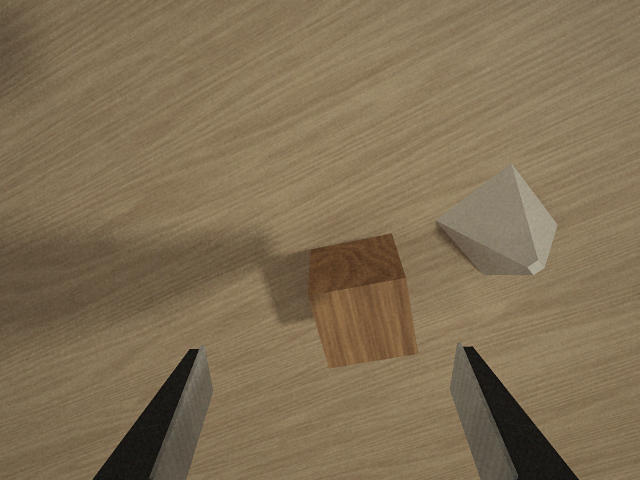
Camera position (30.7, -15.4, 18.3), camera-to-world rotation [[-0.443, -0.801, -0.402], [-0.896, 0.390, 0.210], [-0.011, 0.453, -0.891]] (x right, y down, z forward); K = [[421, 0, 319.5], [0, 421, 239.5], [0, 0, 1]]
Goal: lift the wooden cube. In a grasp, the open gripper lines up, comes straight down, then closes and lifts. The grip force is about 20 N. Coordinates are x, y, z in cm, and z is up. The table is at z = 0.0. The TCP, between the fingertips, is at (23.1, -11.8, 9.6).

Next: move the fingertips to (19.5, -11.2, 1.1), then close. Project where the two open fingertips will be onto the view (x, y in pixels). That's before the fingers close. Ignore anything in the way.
(281, 297) and (417, 295)

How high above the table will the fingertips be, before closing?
1.1 cm

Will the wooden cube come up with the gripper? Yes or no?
Yes

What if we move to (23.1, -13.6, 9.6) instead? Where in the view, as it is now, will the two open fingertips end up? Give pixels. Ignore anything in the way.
(263, 348) and (515, 345)

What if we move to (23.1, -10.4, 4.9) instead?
(208, 292) and (384, 290)

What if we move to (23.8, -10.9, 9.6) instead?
(166, 361) and (411, 359)

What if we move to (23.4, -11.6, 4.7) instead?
(230, 271) and (408, 268)

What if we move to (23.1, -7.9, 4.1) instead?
(160, 303) and (323, 301)

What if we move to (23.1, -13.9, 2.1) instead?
(292, 225) and (450, 222)

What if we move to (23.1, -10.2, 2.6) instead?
(216, 264) and (372, 261)

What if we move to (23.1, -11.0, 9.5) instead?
(185, 377) and (424, 375)
